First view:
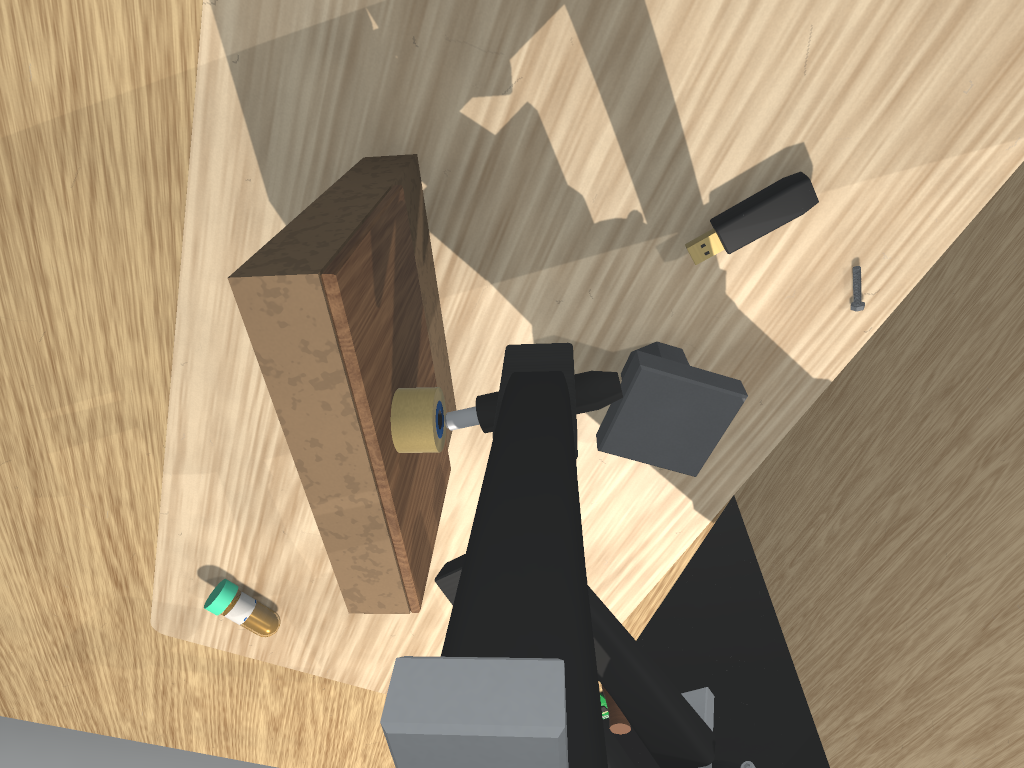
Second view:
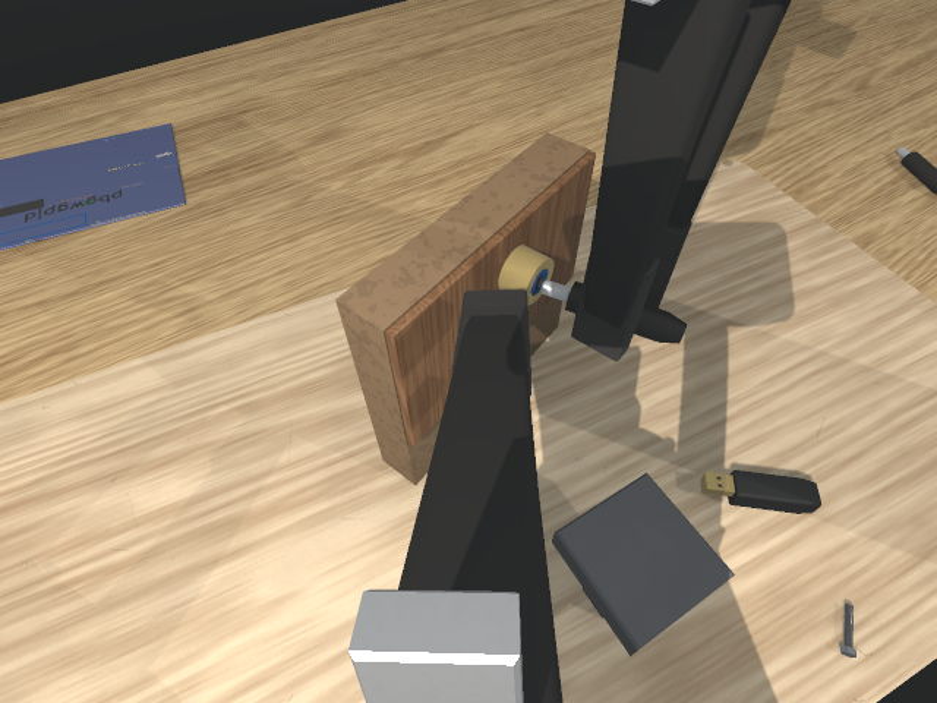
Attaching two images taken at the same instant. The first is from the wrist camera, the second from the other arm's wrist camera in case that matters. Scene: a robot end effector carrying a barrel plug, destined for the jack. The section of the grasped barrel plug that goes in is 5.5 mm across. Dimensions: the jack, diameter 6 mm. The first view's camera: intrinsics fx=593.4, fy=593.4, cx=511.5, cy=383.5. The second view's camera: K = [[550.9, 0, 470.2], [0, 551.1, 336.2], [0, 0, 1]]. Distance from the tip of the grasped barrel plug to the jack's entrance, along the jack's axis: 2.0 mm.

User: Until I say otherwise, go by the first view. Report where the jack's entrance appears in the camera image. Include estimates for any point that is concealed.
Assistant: [439, 419]
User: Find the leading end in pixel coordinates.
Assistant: [446, 422]
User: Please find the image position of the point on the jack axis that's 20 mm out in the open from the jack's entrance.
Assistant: [506, 418]
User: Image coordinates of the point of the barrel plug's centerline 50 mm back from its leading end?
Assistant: [613, 386]
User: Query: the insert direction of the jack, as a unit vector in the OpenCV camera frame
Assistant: [-1.00, 0.03, 0.09]
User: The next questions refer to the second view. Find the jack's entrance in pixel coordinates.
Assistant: [539, 282]
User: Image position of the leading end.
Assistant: [542, 286]
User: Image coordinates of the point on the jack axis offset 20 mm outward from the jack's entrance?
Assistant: [586, 306]
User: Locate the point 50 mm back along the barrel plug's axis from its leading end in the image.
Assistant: [677, 332]
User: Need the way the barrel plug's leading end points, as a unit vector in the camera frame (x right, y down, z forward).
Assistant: [-0.90, -0.34, 0.27]
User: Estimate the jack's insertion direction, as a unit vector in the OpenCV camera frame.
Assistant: [-0.78, -0.48, 0.39]
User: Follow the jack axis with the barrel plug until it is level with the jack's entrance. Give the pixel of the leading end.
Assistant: [538, 283]
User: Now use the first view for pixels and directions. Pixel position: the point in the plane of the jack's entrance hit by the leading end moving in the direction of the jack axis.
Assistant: [440, 422]
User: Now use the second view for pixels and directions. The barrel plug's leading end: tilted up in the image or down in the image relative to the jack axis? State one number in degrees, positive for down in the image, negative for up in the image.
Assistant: 9
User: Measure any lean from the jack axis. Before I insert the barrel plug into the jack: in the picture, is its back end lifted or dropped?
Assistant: Lifted
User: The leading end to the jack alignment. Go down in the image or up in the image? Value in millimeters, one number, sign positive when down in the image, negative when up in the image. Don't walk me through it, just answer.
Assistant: -0.8
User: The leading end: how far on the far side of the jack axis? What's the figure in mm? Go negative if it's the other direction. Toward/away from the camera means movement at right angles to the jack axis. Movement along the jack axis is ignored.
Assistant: -0.6
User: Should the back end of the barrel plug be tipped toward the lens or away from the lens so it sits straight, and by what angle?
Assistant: Toward the lens, 9°
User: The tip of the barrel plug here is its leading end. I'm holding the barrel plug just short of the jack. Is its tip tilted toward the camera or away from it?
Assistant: Toward the camera.
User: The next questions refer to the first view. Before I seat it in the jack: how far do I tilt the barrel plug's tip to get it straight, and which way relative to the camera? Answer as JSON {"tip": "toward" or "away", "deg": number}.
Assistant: {"tip": "toward", "deg": 7}
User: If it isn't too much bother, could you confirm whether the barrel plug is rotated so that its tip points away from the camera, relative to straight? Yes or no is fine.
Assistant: Yes
